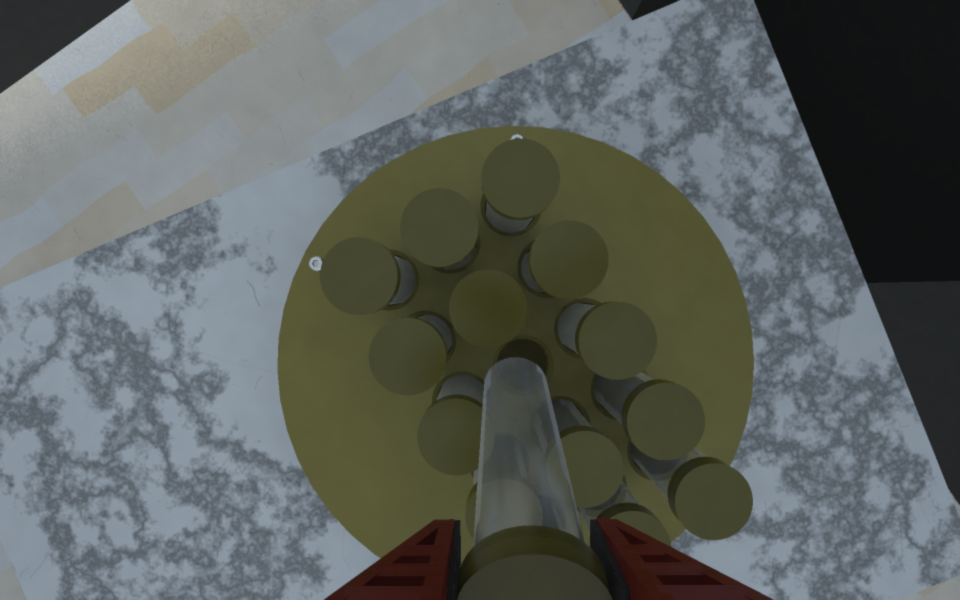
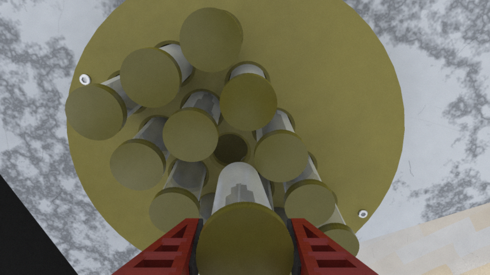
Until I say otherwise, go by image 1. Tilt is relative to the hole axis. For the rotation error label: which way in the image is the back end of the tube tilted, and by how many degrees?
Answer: Left, 2°

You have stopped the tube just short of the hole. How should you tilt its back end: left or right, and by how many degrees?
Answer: Right, 2°

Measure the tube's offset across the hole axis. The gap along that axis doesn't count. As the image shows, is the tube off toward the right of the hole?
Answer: No

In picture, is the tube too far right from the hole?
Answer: No

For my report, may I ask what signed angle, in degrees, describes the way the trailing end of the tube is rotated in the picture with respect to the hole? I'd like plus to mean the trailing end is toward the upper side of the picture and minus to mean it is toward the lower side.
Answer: -15°

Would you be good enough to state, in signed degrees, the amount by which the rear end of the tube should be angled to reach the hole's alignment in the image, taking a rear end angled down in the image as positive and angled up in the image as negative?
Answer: -15°
